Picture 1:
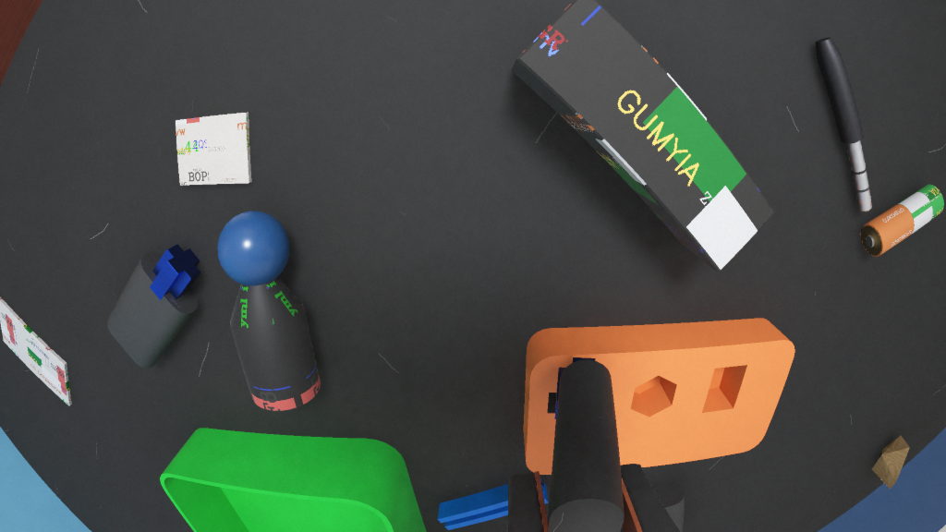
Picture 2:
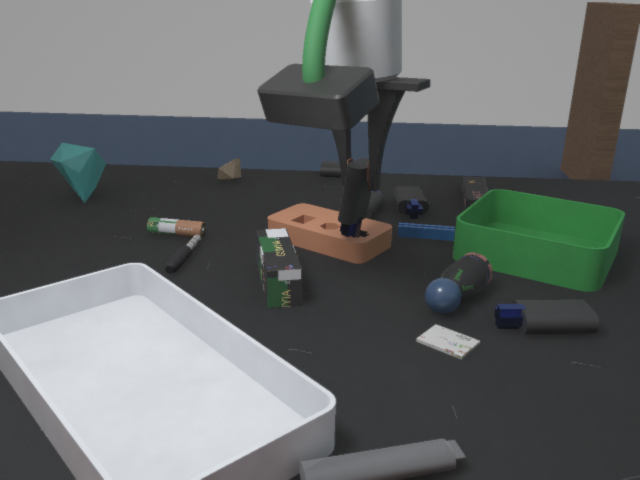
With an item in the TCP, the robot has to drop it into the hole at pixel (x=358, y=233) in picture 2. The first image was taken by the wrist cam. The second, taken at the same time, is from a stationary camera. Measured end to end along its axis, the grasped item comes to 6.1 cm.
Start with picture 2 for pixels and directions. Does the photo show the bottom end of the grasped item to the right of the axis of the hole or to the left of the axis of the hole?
left
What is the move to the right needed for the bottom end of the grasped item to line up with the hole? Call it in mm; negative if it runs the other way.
7.7
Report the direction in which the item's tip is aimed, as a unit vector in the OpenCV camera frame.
[-0.15, 0.88, 0.45]
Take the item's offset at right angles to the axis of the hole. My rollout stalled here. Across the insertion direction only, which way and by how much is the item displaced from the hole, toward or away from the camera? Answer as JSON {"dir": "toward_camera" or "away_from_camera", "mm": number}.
{"dir": "toward_camera", "mm": 10.6}
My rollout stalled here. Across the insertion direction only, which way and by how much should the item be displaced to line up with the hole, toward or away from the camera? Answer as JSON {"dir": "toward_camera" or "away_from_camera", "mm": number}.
{"dir": "away_from_camera", "mm": 10.6}
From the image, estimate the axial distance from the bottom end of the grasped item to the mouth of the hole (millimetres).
3.8 mm
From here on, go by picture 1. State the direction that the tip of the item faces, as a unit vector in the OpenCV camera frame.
[0.20, -0.35, 0.91]
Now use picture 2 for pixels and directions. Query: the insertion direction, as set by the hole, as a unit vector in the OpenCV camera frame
[-0.02, 0.93, 0.37]
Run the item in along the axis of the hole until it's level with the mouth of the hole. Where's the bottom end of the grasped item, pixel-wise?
(349, 238)
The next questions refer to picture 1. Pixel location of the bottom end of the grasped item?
(581, 376)
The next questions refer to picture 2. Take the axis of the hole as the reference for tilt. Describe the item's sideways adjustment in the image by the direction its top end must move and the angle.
Left, 8°
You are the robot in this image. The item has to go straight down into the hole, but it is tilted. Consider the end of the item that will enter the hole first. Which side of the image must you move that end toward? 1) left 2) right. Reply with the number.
2
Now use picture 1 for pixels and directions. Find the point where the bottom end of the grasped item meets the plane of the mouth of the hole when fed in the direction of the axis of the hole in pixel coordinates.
(579, 370)
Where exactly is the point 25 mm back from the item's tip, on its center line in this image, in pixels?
(582, 430)
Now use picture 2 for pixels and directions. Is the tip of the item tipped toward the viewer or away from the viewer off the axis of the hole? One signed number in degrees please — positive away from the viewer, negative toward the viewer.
4
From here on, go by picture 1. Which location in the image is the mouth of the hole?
(573, 402)
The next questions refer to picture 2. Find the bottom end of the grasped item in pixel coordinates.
(349, 233)
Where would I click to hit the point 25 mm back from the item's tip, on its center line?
(354, 205)
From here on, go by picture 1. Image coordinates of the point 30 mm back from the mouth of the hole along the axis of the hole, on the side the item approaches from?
(588, 466)
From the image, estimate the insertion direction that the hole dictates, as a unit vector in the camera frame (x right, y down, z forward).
[0.04, -0.35, 0.94]
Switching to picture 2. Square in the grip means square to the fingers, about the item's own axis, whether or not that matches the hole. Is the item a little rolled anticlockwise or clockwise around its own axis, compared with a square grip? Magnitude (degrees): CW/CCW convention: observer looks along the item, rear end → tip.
0 degrees
